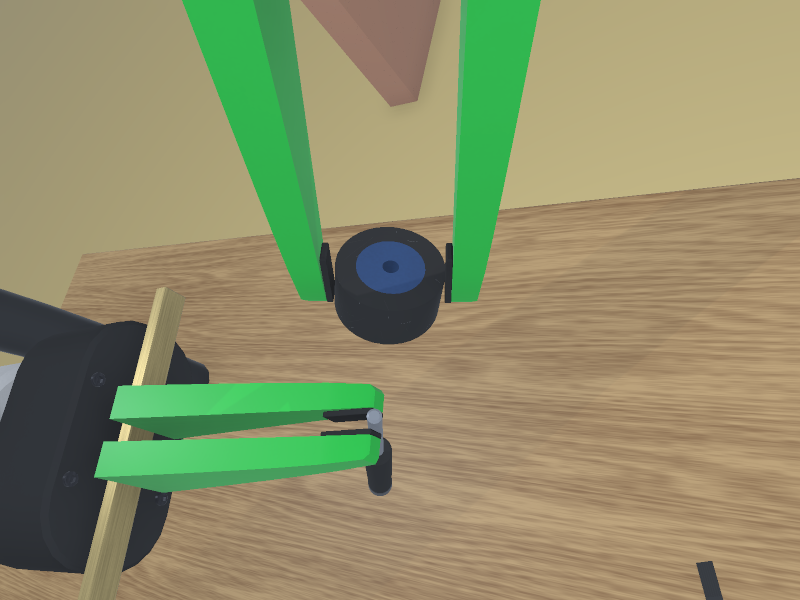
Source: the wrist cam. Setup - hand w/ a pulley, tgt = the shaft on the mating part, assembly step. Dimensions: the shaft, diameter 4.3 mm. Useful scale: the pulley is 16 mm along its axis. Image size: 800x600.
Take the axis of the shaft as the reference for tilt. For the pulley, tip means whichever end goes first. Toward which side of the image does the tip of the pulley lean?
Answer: Left

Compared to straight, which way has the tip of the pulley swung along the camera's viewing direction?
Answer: Toward the camera

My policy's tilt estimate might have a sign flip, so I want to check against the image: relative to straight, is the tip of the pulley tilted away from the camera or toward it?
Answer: The tip is tilted toward the camera.

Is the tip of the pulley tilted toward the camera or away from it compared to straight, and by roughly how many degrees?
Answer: Toward the camera, 13°

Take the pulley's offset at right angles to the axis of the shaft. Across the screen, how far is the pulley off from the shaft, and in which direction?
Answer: 4.7 mm to the right

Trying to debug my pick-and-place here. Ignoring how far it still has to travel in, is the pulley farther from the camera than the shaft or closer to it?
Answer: Farther

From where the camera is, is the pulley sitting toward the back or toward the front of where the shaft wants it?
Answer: back

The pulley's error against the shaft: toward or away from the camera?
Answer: Away
